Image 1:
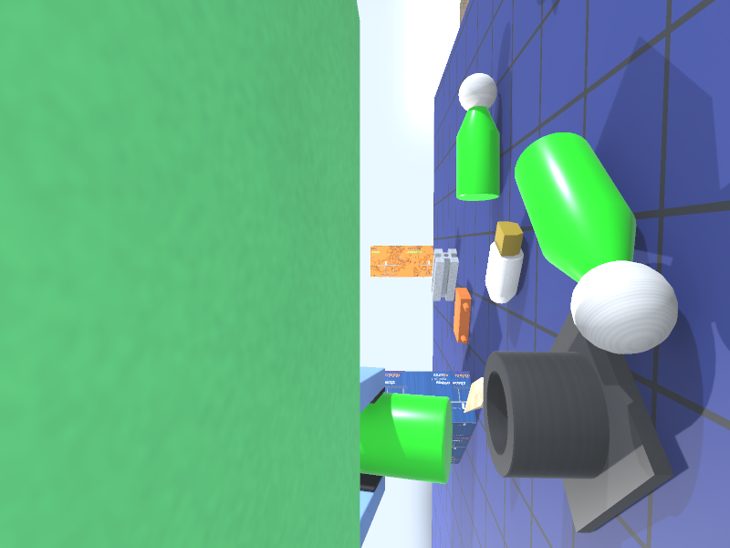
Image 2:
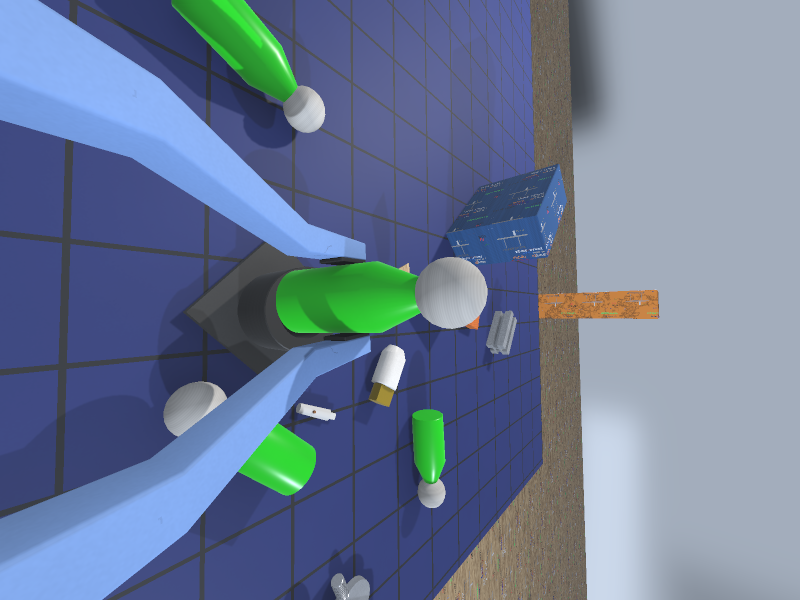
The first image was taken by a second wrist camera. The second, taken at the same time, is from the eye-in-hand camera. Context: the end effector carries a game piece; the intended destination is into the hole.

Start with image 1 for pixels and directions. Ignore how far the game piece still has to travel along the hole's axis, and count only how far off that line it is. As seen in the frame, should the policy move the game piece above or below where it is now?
Above

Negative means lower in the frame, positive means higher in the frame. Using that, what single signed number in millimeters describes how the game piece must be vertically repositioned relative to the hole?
+8.3 mm

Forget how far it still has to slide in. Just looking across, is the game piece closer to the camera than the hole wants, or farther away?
closer

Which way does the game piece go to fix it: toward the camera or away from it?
Away from the camera, 12.1 mm.

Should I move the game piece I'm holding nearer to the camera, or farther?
I should move it farther.

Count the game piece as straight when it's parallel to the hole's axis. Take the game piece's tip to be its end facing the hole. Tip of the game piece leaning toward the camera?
Yes

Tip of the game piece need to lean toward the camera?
No

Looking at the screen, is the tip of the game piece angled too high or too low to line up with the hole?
Too low
